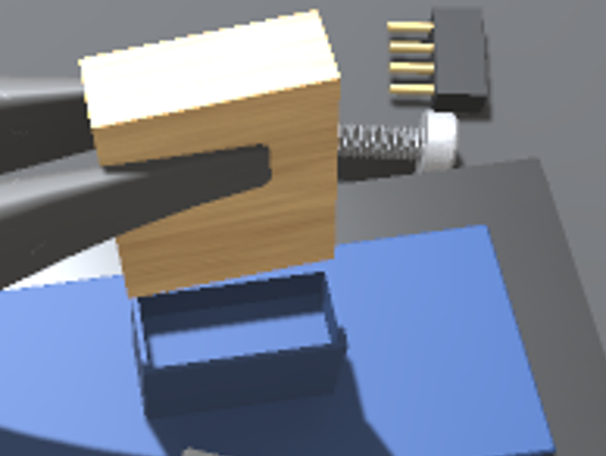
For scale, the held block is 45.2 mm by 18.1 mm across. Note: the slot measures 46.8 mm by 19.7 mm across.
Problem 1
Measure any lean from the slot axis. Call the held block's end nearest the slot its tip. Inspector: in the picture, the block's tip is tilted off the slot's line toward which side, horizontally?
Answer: Right

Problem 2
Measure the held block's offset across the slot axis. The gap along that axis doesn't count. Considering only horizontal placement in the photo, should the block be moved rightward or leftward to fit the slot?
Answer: It should be moved rightward.

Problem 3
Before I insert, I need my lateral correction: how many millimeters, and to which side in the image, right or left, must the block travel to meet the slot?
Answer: 5.2 mm, right

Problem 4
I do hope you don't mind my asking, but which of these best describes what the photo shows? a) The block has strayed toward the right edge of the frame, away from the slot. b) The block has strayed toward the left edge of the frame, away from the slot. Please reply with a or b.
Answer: b

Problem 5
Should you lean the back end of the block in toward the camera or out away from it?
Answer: toward
